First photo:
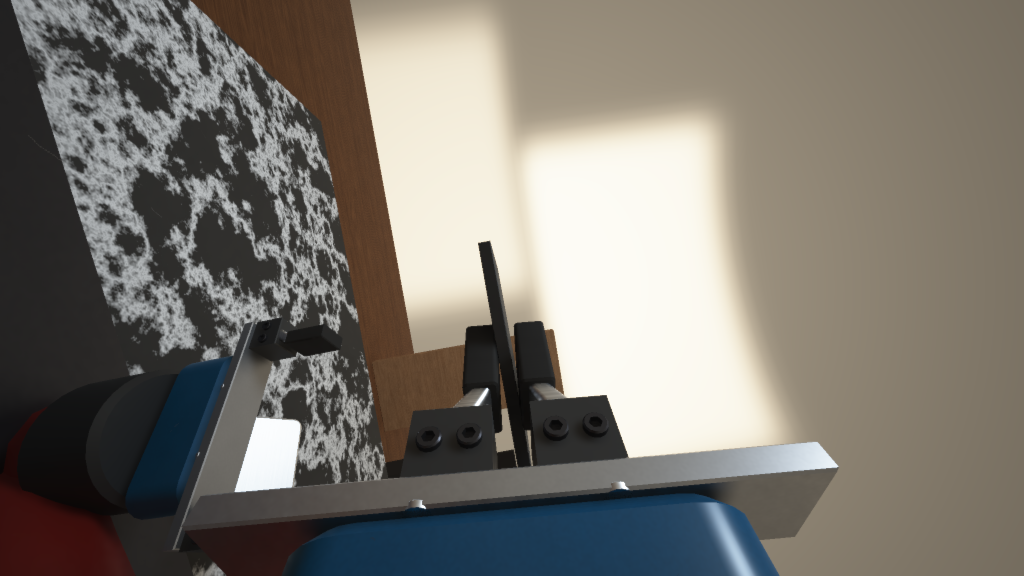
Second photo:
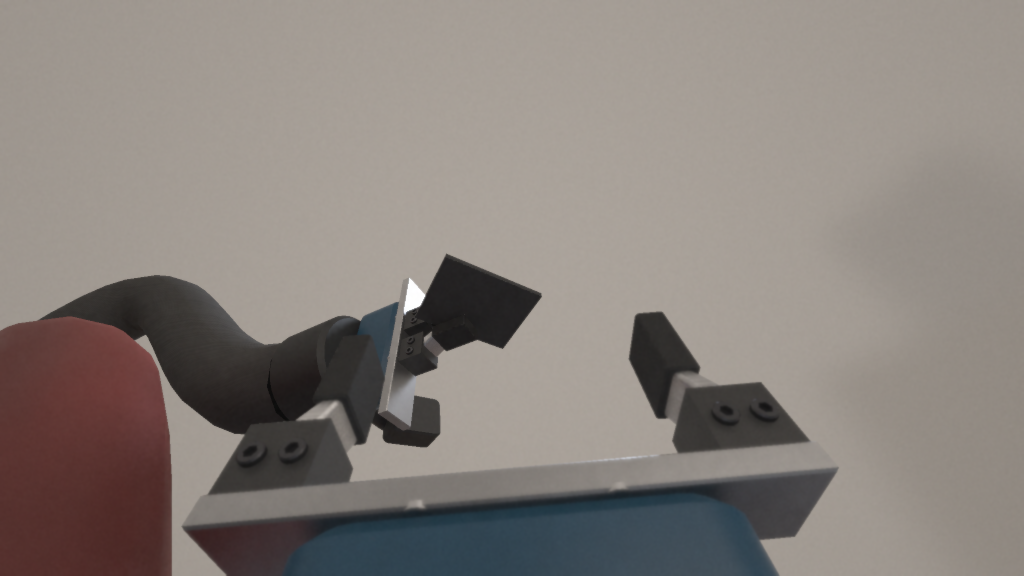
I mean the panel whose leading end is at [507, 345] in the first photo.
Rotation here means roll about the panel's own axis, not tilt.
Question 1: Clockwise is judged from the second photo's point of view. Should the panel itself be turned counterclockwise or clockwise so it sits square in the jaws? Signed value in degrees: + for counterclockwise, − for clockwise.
6
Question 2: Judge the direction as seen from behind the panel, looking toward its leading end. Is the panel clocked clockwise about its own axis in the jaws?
no
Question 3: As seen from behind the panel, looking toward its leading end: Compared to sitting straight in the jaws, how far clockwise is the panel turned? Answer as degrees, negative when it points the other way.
-6
